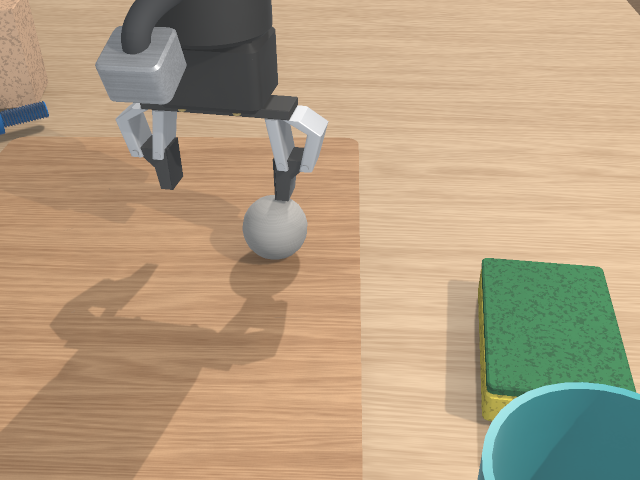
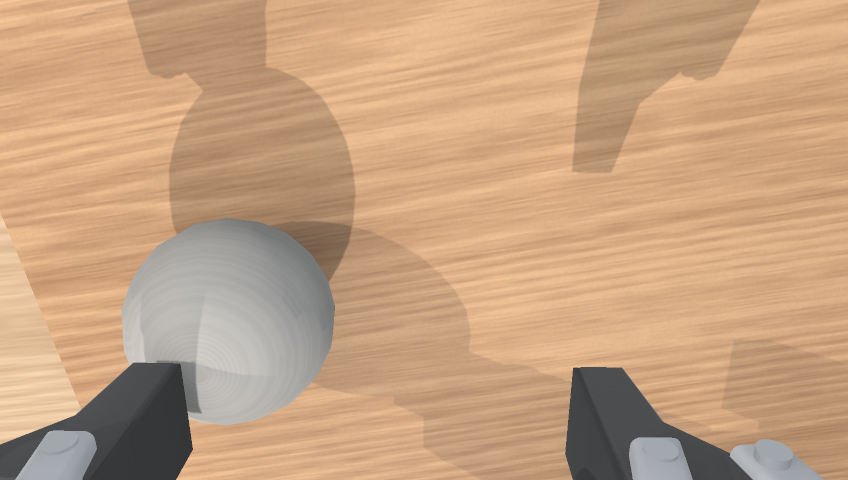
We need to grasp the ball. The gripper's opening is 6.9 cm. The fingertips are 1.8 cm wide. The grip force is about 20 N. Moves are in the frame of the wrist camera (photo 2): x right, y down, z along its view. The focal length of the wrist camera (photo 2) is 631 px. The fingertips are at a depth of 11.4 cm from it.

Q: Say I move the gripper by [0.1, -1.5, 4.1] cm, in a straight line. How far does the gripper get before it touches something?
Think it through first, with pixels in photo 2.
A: Path of the gripper's tip: [377, 409] to [392, 304]
Height above the table: 4.4 cm to 0.0 cm
After 0.3 cm, a finger hits the ball at [186, 371].
Answer: About 0.3 cm
